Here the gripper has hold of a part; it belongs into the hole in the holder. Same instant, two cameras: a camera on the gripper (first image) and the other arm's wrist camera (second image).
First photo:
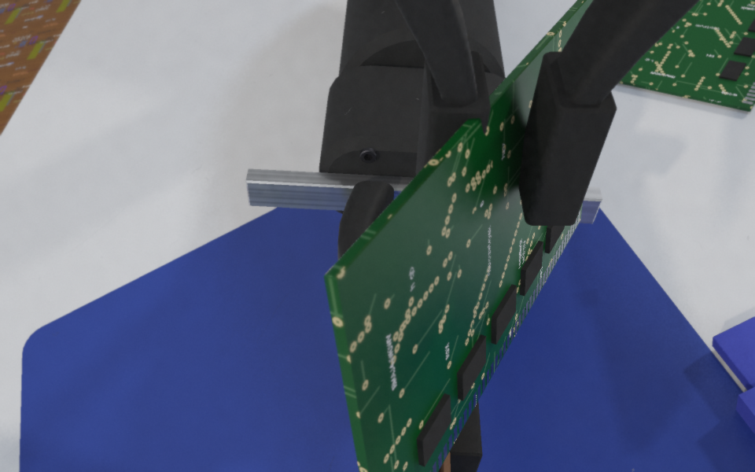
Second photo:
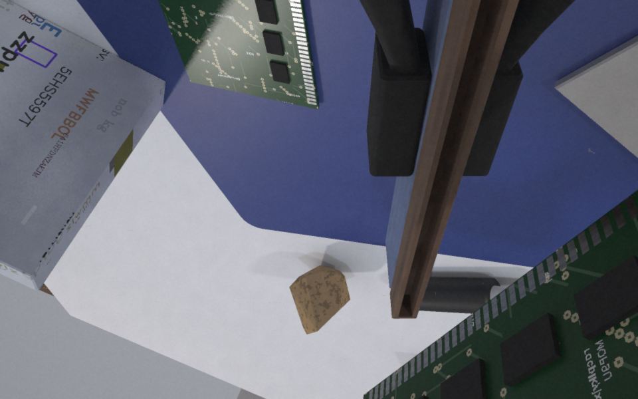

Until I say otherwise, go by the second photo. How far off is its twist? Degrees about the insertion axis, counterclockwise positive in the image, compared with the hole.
-28
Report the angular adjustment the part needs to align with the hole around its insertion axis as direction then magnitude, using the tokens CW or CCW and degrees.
CCW 28
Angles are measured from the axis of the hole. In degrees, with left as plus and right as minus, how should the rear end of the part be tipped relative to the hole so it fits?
-4°
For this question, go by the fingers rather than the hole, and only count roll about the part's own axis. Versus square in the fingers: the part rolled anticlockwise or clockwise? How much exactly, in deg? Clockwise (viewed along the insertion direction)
Clockwise, 31°
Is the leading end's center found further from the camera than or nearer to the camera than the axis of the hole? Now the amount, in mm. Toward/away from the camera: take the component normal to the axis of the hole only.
Nearer, 3.0 mm
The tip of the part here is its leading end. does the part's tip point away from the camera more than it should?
yes
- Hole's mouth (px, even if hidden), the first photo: [434, 421]
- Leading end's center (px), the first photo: [501, 352]
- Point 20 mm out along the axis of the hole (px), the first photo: [445, 375]
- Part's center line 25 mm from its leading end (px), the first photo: [503, 253]
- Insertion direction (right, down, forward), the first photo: [-0.04, 0.64, 0.77]
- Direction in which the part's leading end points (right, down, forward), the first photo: [0.09, 0.79, 0.61]
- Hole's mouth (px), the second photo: [437, 201]
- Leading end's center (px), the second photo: [536, 269]
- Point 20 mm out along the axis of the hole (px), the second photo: [453, 306]
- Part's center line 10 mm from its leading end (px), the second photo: [546, 325]
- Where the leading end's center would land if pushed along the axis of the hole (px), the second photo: [512, 177]
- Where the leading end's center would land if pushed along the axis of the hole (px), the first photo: [486, 394]
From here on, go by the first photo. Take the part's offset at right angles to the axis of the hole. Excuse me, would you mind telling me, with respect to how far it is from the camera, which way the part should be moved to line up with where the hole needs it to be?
Nearer the camera
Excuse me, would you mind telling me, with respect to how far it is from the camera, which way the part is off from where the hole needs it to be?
Too far from the camera
